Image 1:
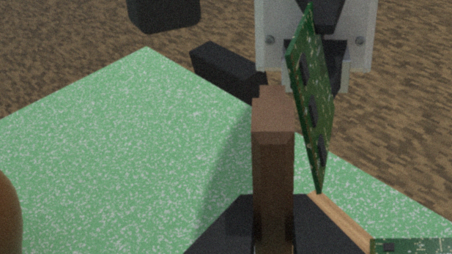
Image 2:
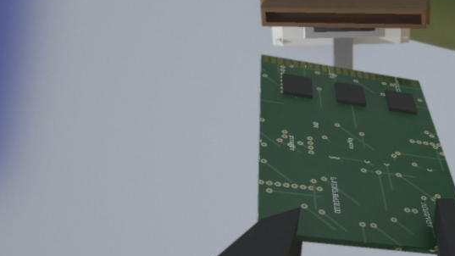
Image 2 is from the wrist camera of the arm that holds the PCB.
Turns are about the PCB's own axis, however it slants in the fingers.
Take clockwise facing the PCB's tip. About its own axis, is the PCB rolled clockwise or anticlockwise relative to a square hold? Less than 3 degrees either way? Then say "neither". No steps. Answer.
anticlockwise

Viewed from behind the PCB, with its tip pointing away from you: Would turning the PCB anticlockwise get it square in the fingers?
yes

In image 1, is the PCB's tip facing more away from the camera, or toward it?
toward

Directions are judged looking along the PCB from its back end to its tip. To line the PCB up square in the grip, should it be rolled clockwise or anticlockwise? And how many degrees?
anticlockwise, 14 degrees
